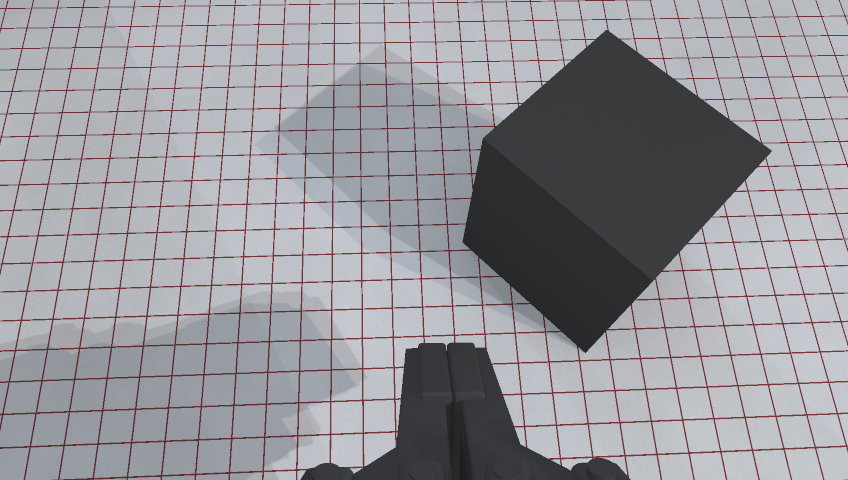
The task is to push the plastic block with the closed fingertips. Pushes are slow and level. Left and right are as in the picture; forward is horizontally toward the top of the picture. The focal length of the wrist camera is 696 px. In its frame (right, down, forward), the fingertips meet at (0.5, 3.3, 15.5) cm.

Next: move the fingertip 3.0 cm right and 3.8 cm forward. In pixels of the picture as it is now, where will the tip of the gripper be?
(566, 235)

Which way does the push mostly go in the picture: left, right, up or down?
up

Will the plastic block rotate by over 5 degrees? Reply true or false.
false

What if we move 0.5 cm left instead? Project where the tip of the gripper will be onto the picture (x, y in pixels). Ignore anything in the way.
(423, 387)

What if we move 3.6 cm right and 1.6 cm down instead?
(588, 401)

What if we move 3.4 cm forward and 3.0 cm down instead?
(437, 288)

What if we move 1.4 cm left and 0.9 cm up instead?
(383, 377)

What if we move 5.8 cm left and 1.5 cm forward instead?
(192, 321)
